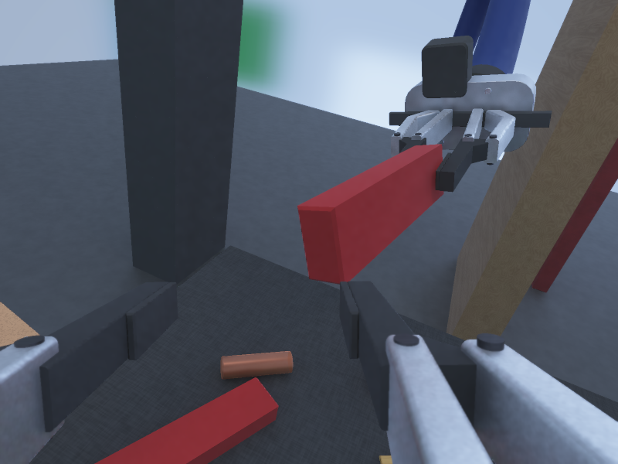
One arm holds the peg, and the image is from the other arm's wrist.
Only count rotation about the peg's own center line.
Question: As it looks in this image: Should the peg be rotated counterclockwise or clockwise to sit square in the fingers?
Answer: Clockwise
